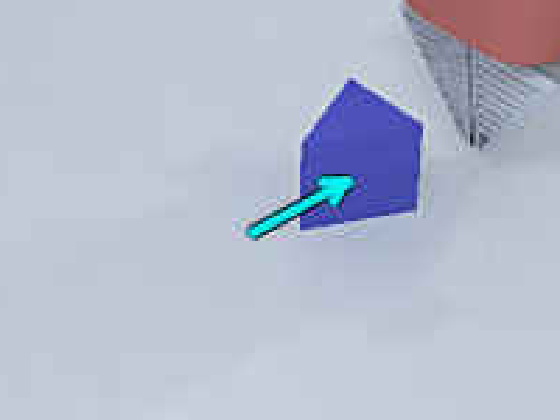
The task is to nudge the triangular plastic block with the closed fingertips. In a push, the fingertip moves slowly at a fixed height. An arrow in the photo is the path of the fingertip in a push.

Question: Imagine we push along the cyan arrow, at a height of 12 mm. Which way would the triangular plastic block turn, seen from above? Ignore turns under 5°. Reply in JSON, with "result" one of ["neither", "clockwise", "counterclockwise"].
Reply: {"result": "neither"}
